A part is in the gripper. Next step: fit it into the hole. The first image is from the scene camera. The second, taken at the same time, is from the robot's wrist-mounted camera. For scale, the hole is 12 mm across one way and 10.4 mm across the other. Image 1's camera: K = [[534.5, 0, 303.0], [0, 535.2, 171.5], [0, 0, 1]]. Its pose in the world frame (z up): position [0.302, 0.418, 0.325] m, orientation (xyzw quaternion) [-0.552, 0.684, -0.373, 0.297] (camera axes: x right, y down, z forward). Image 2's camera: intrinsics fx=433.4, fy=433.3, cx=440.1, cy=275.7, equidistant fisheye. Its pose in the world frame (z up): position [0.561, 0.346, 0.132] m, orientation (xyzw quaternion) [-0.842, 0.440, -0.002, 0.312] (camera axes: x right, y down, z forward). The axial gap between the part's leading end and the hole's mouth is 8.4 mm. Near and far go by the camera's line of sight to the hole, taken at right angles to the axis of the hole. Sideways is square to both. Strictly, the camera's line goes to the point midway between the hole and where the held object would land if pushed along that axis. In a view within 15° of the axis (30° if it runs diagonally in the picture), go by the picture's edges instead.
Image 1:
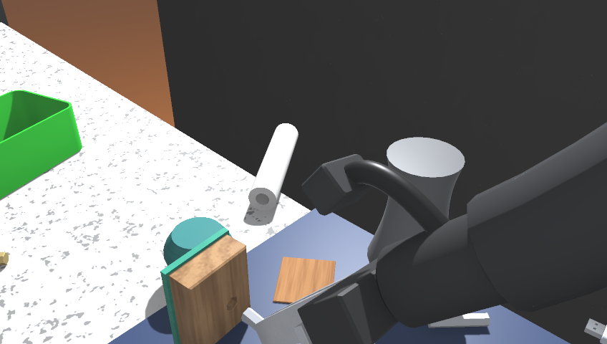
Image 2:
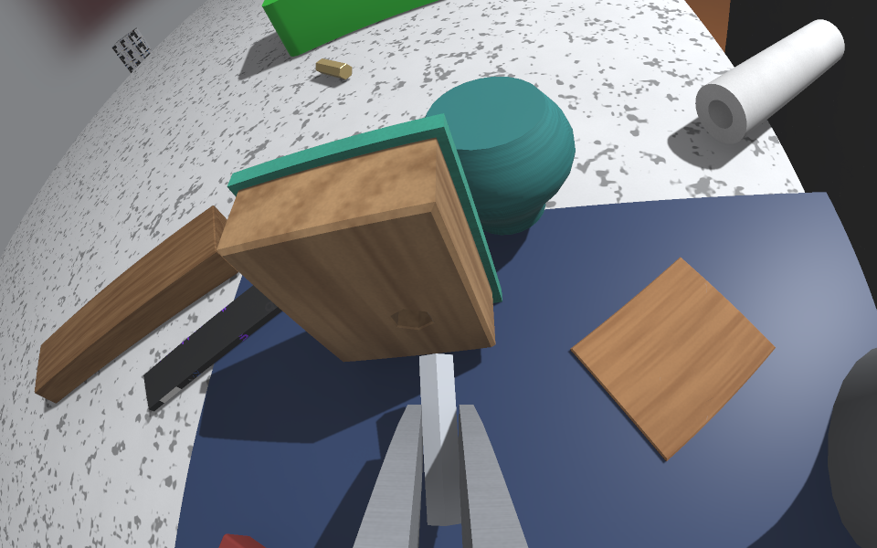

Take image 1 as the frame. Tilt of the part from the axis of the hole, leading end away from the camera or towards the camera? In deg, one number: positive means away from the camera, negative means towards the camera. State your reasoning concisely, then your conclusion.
Leading end at (245, 313)
10 mm back along its center line: (255, 321)
If it were straight, that would be at (256, 319)
The difference has a component of 1.1 px away from the camera
At about 0.66 px/mm, that's 1.1 / 0.66 = 1.7 mm
Its tail end leans asin(1.7 / 10) = 10° that way, so its leading end points towards the camera
Final answer: -10

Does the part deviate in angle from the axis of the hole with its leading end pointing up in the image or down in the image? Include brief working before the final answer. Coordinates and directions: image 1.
Leading end at (245, 313)
10 mm back along its center line: (255, 321)
If it were straight, that would be at (256, 319)
The difference has a component of 1.4 px down in the image
At about 1.44 px/mm, that's 1.4 / 1.44 = 1.0 mm
Its tail end leans asin(1.0 / 10) = 6° that way, so its leading end points up in the image
Final answer: up

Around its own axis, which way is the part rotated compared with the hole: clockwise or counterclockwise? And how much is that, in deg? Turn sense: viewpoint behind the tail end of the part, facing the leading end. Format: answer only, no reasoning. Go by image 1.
clockwise, 16 degrees

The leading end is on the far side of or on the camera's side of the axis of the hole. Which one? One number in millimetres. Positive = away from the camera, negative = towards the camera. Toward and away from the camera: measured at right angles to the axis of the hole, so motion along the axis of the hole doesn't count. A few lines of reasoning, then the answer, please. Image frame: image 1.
Image 1: leading end at (245, 313), hole at (232, 303)
Image 2: leading end at (436, 357), hole at (411, 319)
Let g be the gap along the axis, d the offset away from image 1's camera, and s the offset downward in image 1
s ≈ 0.3 mm
In image 1 it looks 12.0 mm out along the axis: 0.86 g + 0.52 d = 12.0
In image 2 it looks 7.2 mm across the axis (right is positive): 0.79 d - 0.61 s = 7.2
Solving: g = 8.3 mm, d = 9.3 mm
Final answer: 9.3

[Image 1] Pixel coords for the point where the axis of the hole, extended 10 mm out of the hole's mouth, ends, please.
(242, 310)

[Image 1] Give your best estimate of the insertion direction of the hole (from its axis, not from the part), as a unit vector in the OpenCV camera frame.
[-0.78, -0.34, 0.52]

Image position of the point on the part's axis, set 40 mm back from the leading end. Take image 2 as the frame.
(443, 502)

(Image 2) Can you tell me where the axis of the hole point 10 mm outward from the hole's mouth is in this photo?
(410, 353)

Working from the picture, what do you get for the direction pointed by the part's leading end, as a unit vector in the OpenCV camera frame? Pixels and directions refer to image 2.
[-0.05, -0.92, 0.38]

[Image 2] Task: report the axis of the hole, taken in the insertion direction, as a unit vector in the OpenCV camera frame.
[0.00, -0.84, 0.55]

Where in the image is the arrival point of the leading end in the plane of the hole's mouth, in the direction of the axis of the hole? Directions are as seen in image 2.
(436, 330)

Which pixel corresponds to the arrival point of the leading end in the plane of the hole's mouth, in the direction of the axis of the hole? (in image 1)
(237, 307)
